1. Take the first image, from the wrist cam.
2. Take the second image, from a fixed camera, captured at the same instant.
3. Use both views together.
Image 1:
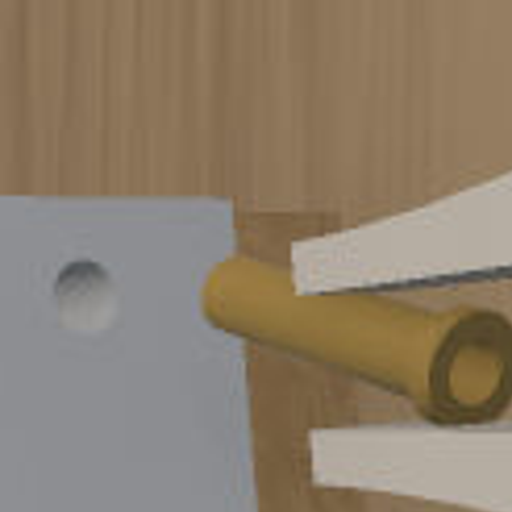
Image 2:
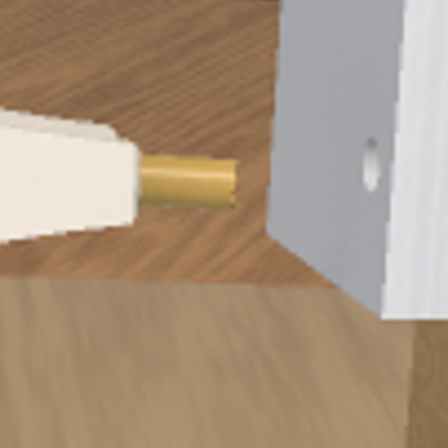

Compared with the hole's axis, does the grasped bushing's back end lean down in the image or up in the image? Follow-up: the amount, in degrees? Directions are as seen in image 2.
Up, 3 degrees
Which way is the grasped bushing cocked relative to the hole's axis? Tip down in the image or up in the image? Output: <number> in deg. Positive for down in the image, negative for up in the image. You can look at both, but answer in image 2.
3
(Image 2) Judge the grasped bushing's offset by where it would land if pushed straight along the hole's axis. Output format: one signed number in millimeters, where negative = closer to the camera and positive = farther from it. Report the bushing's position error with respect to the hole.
1.9
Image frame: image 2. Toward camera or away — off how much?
1.9 mm away from the camera.
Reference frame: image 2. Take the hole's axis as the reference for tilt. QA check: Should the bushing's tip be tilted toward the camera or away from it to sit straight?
The tip should be tilted 17° away from the camera.
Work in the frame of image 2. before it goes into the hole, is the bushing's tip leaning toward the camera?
yes
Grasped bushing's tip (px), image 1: (232, 293)
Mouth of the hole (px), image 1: (85, 297)
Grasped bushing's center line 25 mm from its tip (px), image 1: (437, 360)
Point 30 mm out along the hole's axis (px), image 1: (283, 267)
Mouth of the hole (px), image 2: (371, 164)
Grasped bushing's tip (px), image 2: (235, 185)
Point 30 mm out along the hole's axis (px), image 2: (162, 163)
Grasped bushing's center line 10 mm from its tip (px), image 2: (164, 181)
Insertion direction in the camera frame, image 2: [0.99, 0.00, 0.11]
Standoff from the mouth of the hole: 19.0 mm
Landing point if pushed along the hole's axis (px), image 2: (366, 186)
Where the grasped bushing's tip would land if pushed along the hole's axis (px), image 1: (113, 309)
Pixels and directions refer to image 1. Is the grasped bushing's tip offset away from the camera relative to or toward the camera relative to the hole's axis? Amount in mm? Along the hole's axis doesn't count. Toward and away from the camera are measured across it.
Away, 3.3 mm
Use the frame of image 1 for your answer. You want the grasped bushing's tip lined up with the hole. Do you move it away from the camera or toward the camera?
Toward
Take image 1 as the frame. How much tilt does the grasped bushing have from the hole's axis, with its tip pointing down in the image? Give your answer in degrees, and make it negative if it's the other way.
-17
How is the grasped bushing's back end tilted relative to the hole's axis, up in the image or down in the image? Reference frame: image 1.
Down
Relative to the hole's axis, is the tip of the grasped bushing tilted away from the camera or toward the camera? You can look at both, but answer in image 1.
Away
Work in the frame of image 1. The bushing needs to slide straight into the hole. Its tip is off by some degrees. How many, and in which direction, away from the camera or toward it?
2 degrees, away from the camera.
